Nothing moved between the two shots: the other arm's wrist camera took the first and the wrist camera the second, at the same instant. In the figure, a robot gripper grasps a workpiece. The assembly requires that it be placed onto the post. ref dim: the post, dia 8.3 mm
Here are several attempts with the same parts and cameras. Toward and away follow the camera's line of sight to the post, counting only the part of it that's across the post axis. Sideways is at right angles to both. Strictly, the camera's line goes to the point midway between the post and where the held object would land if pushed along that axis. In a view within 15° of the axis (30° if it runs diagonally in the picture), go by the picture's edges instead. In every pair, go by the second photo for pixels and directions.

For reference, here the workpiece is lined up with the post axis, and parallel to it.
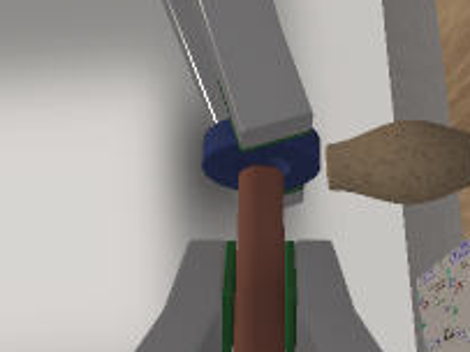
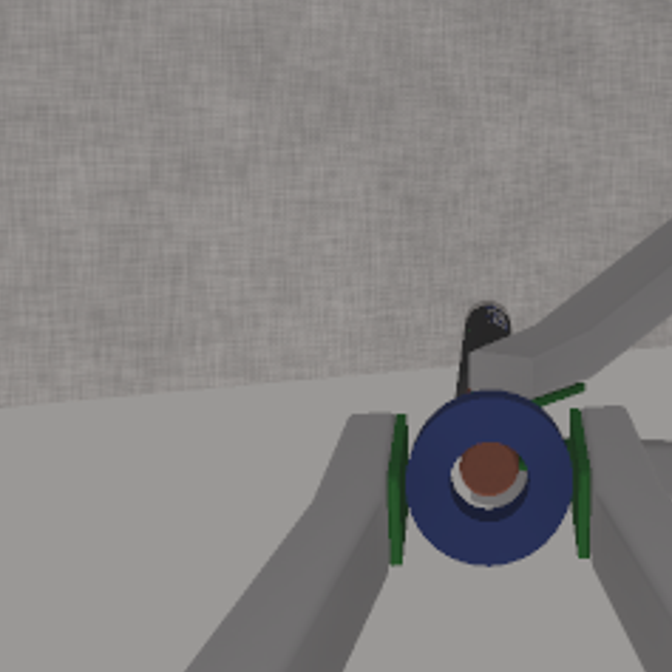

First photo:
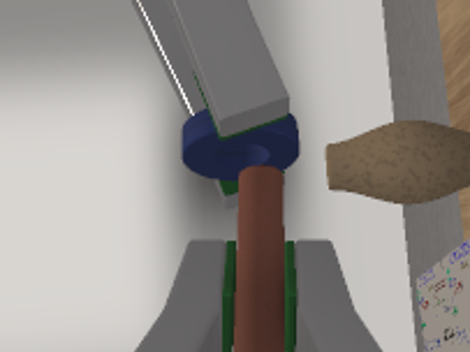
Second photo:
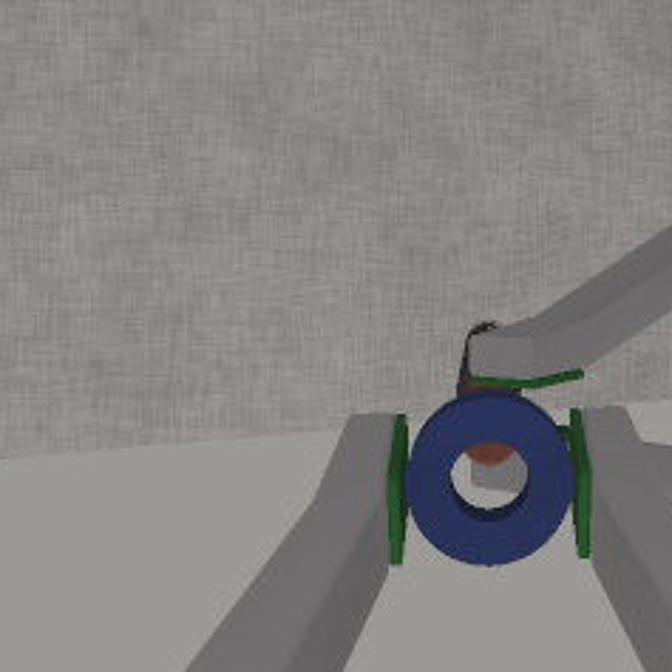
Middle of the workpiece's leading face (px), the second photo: [489, 469]
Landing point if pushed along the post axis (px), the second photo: [489, 464]

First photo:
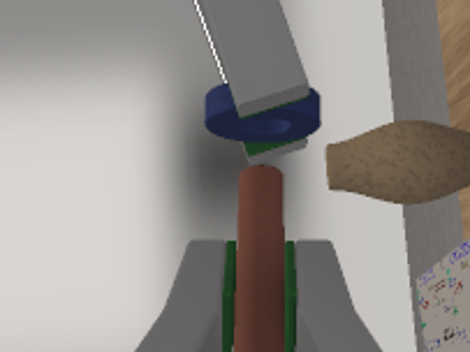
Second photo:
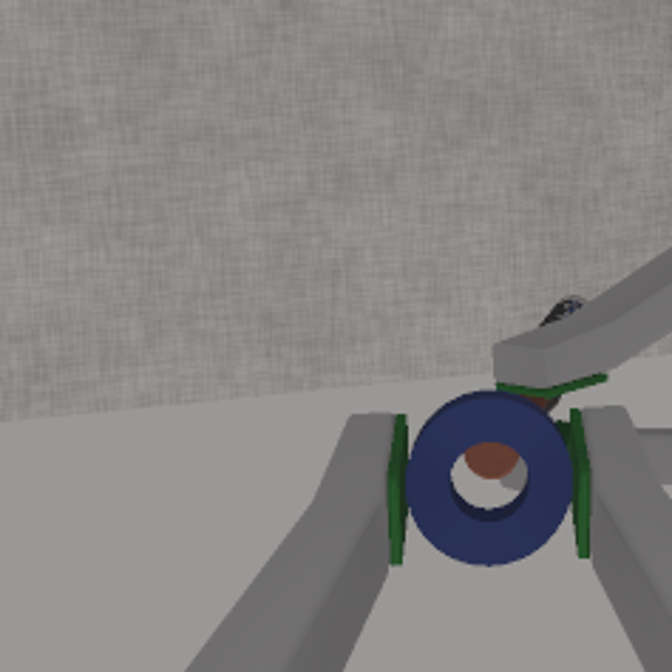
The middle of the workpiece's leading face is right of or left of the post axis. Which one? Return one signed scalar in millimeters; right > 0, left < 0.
1.2
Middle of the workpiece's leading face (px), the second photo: [489, 469]
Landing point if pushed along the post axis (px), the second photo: [500, 451]

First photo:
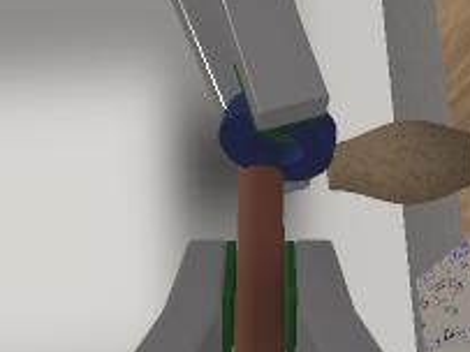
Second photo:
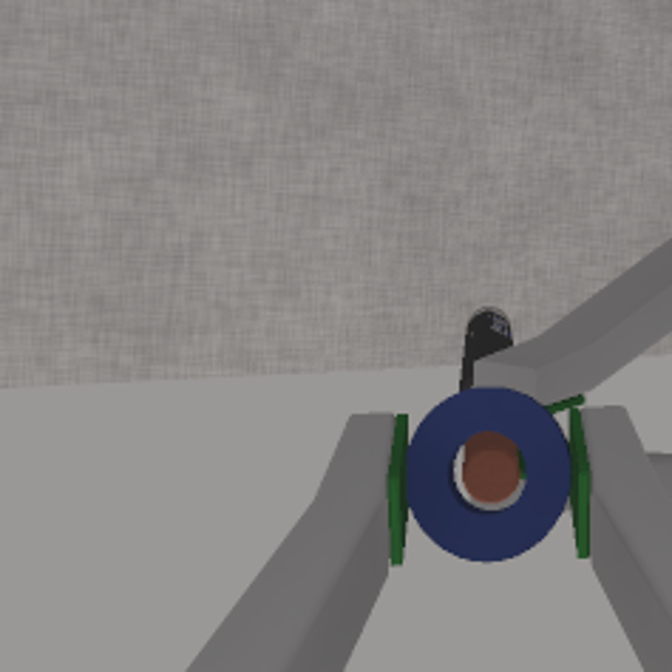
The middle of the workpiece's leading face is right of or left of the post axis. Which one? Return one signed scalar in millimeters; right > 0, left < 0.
0.2
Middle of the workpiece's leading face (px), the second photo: [492, 469]
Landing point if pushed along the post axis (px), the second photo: [492, 458]

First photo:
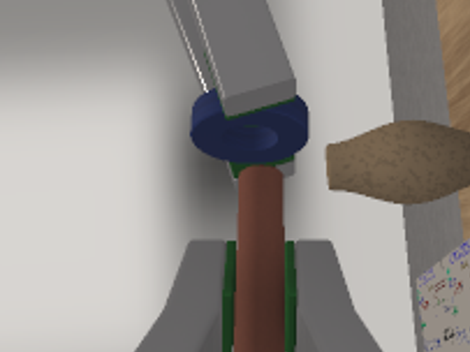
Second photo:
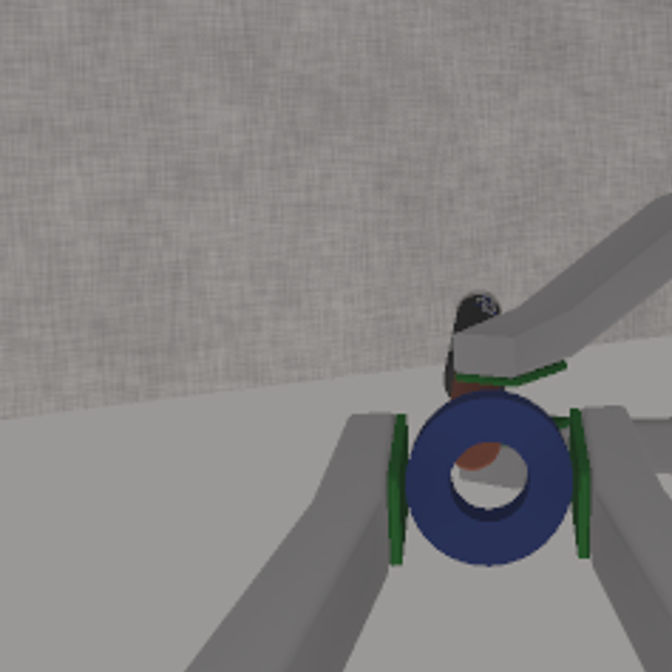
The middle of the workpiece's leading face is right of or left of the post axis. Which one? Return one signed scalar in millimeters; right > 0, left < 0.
2.4
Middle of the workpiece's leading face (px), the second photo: [489, 469]
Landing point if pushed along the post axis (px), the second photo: [489, 457]
